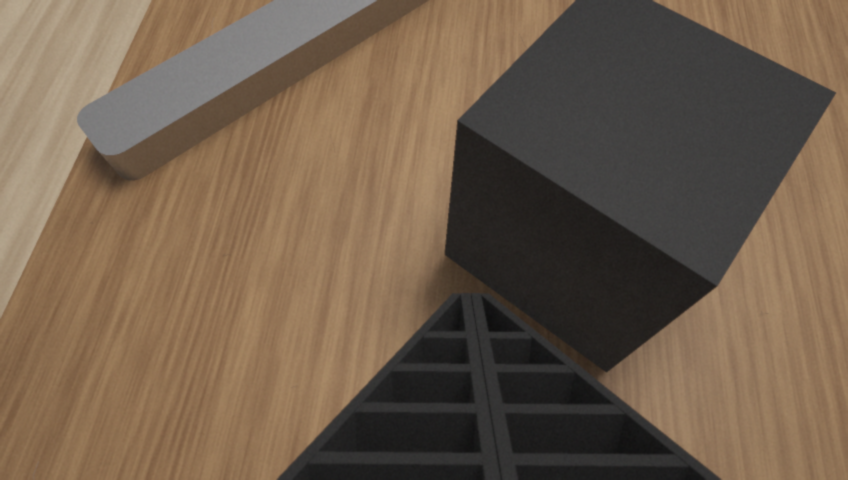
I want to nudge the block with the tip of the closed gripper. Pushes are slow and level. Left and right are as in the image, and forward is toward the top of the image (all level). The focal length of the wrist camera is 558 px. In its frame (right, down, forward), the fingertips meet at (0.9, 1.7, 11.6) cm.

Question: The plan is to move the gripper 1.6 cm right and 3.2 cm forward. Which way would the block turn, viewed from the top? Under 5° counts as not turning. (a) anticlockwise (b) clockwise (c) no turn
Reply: b

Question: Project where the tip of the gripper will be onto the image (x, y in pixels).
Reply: (531, 189)

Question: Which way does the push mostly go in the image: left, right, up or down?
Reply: up

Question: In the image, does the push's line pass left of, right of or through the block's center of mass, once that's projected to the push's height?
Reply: Left of it
